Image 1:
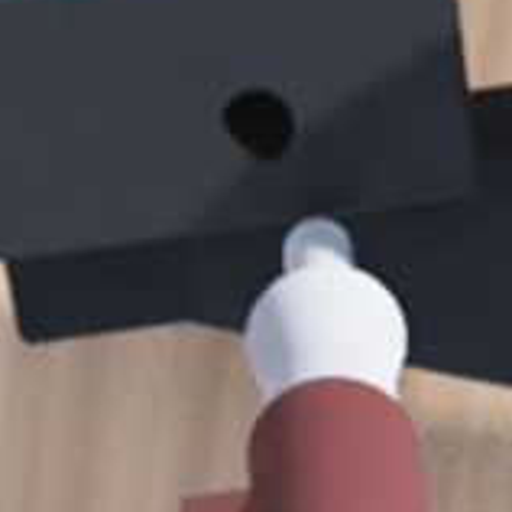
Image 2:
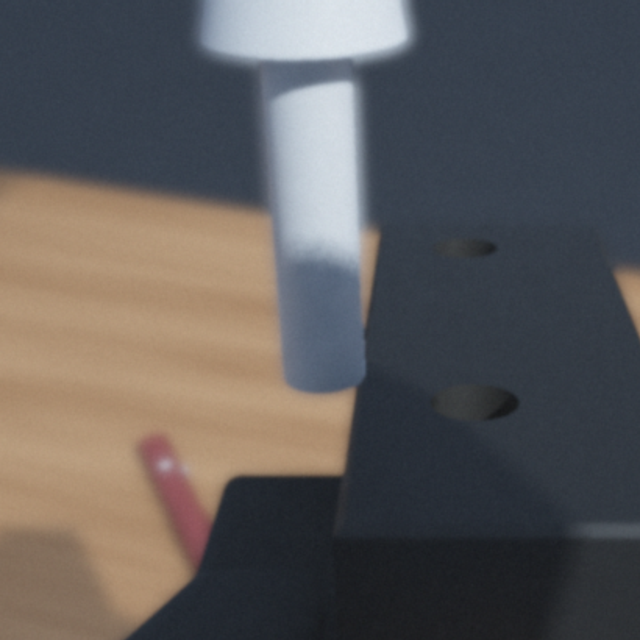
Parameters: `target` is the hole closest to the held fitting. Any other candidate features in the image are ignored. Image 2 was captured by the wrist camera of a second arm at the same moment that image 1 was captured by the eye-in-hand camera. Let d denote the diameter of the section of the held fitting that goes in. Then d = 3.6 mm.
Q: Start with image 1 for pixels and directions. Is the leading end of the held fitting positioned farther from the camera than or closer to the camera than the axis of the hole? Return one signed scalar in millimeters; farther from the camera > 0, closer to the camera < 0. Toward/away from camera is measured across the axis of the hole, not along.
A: 6.0
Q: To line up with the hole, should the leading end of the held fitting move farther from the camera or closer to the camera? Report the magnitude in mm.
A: 6.0 mm closer
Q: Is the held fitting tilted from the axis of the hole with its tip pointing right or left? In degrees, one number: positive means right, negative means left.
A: -2
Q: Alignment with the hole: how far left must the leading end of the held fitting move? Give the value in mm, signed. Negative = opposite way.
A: 3.9
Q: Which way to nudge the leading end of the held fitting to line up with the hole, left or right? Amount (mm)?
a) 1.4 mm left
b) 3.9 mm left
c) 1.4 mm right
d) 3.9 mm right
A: b
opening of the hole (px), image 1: [257, 126]
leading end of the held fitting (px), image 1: [317, 250]
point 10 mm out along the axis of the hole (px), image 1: [250, 179]
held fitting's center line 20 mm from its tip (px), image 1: [328, 383]
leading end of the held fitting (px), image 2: [324, 377]
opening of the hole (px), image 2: [474, 402]
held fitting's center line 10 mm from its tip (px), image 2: [311, 151]
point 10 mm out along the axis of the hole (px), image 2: [477, 189]
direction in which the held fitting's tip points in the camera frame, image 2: [0.01, 0.88, 0.47]
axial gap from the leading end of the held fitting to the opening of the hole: 2.3 mm
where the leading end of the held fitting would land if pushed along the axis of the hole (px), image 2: [326, 424]
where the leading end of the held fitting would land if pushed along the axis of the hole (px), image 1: [318, 237]
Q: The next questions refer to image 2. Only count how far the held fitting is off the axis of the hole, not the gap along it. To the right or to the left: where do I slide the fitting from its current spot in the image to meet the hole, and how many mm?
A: To the right, 6.8 mm
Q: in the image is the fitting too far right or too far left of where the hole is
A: too far left
